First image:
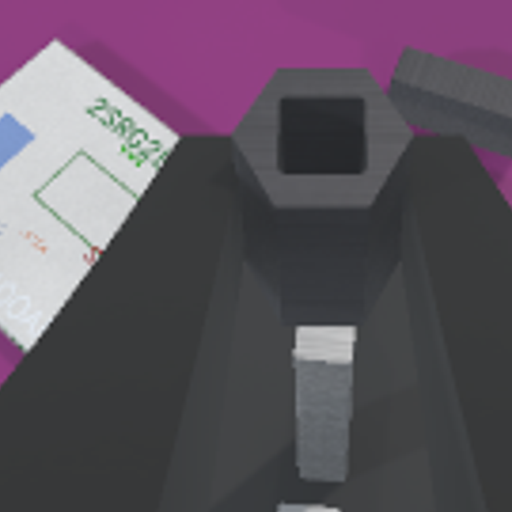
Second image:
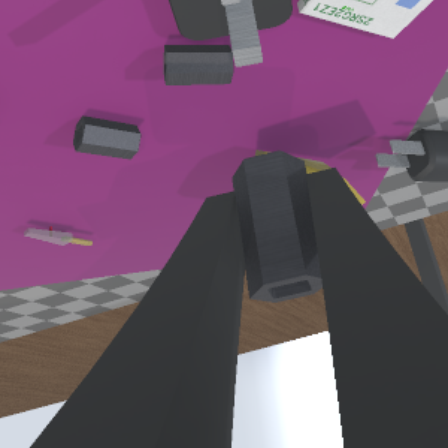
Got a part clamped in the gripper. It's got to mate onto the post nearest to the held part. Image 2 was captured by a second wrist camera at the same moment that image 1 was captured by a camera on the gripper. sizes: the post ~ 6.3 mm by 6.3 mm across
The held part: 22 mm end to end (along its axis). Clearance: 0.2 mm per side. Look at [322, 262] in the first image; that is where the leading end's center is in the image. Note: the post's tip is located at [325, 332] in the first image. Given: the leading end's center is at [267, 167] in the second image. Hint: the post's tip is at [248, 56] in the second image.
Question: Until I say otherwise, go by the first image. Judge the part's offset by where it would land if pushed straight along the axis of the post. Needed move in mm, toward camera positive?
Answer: -6 mm
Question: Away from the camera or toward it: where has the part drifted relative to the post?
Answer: Toward it
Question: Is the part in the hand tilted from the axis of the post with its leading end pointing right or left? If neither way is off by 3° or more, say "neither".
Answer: neither
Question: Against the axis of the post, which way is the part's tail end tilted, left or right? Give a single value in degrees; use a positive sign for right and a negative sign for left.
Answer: 0
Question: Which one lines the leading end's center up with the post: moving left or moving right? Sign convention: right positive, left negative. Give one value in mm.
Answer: 0
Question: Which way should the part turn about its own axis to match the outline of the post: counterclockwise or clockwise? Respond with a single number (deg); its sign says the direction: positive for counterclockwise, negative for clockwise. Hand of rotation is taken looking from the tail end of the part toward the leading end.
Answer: -5
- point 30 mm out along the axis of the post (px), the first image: [326, 205]
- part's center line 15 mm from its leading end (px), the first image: [322, 181]
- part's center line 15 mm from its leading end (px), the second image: [282, 245]
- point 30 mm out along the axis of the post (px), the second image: [270, 178]
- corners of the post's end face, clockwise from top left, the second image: [232, 50], [260, 45], [263, 62], [235, 67]
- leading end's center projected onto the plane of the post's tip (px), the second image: [244, 40]
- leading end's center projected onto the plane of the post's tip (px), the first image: [321, 385]
